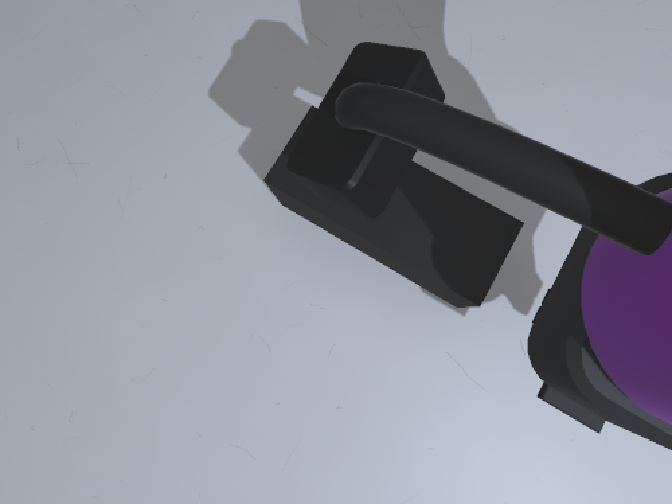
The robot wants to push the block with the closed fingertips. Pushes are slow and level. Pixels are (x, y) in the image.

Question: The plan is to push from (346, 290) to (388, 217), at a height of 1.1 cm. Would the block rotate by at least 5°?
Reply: No

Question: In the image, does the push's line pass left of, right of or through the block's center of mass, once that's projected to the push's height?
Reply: Through it

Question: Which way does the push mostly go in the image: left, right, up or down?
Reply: up
